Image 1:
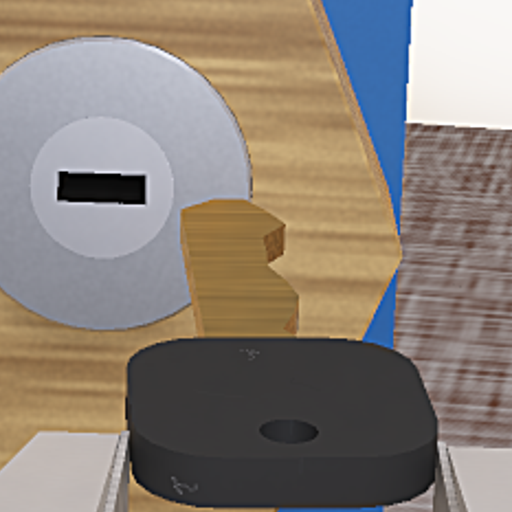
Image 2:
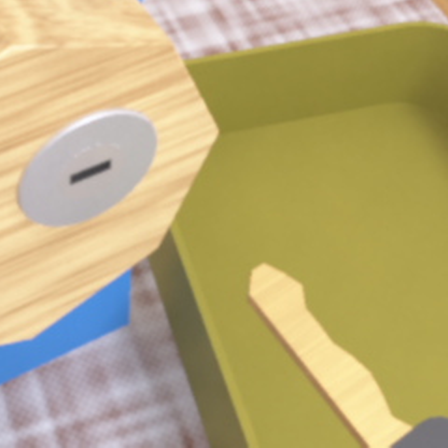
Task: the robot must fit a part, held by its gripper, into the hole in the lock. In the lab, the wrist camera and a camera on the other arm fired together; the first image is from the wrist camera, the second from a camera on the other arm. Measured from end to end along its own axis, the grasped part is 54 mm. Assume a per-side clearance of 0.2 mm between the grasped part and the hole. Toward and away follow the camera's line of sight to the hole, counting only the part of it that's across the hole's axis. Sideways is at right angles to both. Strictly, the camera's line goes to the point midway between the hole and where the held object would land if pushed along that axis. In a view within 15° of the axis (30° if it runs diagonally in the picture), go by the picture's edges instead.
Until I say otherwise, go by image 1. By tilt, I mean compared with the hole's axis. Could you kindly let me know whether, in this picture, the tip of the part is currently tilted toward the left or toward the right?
The tip is tilted toward the left.
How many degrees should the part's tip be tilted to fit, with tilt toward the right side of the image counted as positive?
6°
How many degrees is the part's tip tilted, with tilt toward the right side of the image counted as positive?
-6°
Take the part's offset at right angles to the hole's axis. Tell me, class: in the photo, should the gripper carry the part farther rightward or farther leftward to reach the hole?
It should carry it farther leftward.
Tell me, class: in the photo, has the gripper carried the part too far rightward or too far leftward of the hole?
It has carried it too far rightward.
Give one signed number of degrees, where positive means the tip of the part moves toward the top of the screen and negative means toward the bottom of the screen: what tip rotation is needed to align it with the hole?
-7
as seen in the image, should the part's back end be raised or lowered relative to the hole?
it should be raised.
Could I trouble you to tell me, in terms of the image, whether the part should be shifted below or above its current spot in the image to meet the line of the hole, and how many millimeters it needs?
Below, 4.9 mm
